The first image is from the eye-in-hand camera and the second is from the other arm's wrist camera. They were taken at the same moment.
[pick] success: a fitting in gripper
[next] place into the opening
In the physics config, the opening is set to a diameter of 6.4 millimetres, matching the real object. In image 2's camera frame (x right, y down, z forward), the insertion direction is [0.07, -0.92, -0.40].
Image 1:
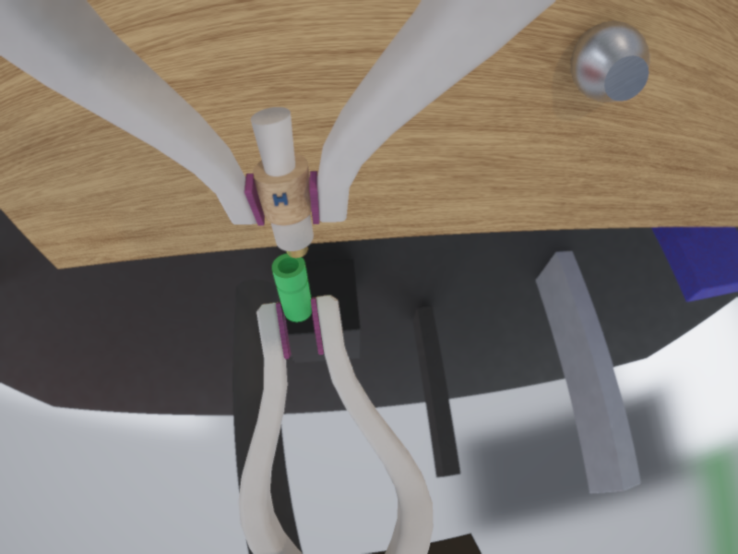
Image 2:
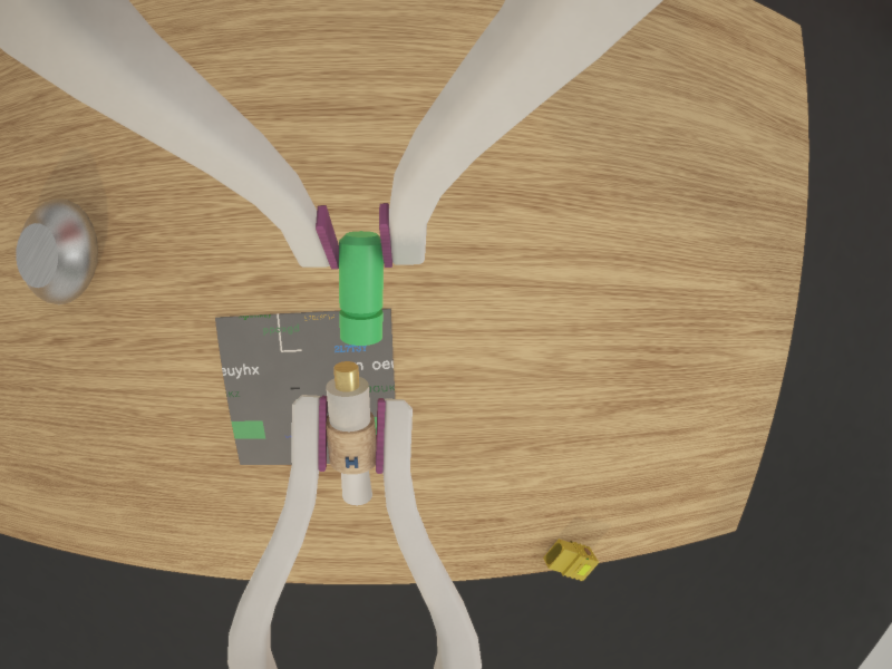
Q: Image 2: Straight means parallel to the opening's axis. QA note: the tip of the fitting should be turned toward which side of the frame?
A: Right

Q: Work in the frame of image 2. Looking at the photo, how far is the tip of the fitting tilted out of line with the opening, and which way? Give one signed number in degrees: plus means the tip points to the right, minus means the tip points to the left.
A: -2°

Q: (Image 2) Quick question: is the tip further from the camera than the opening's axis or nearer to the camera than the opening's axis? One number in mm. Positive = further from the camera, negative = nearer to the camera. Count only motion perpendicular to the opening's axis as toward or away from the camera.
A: -1.0
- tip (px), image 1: [297, 250]
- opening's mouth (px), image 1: [288, 265]
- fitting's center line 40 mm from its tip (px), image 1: [271, 120]
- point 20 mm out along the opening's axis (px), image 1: [277, 213]
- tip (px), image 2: [346, 366]
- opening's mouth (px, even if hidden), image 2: [361, 336]
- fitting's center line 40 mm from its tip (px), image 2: [357, 491]
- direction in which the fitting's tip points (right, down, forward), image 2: [0.04, -0.91, -0.40]
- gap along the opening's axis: 7.3 mm
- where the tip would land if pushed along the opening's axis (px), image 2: [345, 338]
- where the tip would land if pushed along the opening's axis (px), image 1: [300, 267]
